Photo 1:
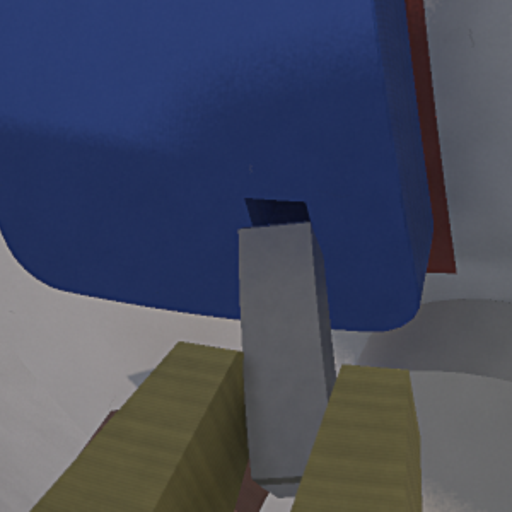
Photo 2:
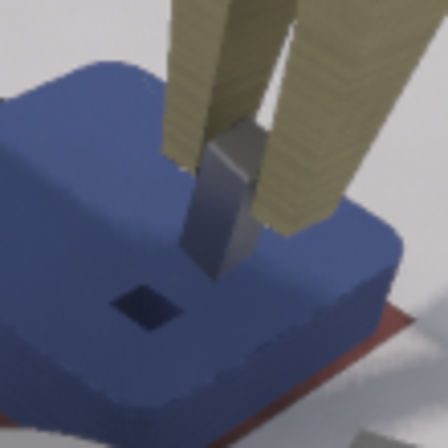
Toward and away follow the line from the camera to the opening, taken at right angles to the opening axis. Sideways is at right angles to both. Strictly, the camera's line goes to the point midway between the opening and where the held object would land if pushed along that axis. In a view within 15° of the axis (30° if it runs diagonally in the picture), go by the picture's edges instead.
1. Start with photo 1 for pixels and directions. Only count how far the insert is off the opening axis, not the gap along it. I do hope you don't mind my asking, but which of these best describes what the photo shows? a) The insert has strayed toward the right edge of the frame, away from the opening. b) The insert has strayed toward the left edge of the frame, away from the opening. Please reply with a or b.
a

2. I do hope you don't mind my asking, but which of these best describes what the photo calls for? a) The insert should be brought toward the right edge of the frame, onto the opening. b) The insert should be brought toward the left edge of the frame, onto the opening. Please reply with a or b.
b

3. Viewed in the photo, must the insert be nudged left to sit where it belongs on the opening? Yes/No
Yes

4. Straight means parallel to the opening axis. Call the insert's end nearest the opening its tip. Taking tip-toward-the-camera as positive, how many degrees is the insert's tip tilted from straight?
12 degrees

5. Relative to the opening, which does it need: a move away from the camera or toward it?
away

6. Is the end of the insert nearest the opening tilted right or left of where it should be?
left

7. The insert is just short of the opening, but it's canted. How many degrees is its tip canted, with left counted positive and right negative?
+21°

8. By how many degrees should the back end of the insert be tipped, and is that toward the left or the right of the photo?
21°, toward the left.
